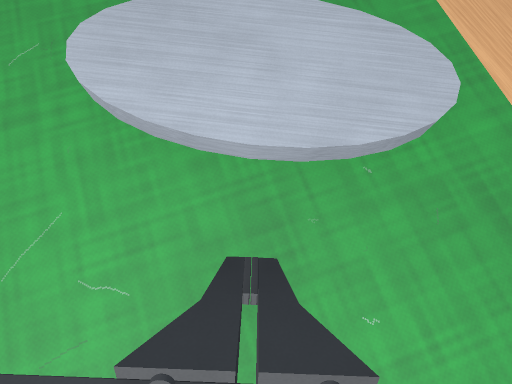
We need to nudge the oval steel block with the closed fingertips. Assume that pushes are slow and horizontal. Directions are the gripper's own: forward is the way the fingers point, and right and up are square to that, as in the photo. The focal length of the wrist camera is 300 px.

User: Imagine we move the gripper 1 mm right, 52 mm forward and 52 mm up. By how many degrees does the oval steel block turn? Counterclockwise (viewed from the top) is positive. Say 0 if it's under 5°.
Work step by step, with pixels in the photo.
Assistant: The push goes from (251, 261) to (260, 100).
In the photo, it goes mostly up.
The center of mass is at (260, 71).
The push's line passes through the center of mass.
Pushing up, through the center of mass, slides it with almost no turn.
Answer: 0
